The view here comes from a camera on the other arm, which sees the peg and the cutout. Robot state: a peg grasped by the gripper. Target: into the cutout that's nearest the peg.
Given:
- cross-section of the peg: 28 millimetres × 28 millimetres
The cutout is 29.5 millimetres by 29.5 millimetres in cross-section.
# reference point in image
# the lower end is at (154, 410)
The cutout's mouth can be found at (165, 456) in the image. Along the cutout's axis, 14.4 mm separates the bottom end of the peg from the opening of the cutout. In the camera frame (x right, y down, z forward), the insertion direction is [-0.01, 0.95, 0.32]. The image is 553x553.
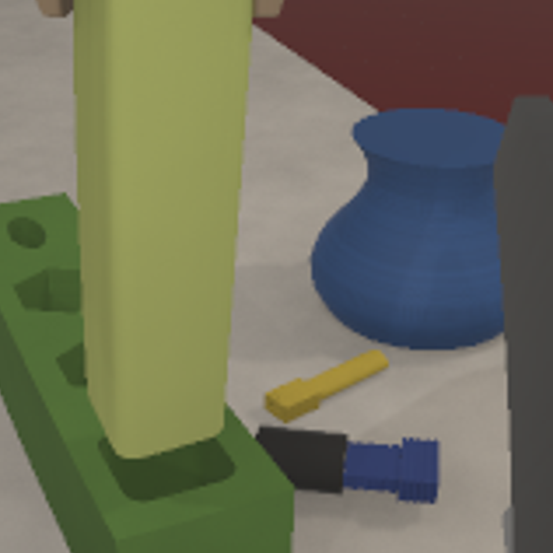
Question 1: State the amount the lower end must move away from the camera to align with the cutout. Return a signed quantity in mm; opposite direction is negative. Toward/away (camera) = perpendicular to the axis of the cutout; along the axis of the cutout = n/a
-0.6

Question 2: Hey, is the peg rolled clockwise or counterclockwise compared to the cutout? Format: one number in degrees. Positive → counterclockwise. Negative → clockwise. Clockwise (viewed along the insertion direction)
0

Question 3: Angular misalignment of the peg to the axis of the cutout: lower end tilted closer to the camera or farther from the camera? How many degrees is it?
Farther, 11 degrees

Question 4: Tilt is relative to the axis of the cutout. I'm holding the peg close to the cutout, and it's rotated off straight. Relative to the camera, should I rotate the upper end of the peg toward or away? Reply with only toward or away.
away

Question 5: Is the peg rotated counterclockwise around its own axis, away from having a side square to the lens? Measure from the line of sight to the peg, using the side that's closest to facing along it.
Yes

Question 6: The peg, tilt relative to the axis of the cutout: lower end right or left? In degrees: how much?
Left, 2 degrees

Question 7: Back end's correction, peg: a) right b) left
b

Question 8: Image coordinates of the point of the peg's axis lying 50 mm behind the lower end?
(155, 250)

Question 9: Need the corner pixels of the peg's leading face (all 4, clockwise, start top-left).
(86, 387), (183, 362), (225, 432), (122, 462)

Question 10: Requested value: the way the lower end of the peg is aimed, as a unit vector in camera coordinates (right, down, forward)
[-0.06, 0.87, 0.49]

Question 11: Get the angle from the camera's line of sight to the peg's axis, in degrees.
43 degrees

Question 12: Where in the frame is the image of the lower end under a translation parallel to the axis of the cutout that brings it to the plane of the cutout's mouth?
(157, 455)

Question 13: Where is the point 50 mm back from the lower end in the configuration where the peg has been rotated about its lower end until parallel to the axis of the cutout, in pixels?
(146, 227)

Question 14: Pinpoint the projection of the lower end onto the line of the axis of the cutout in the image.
(163, 411)
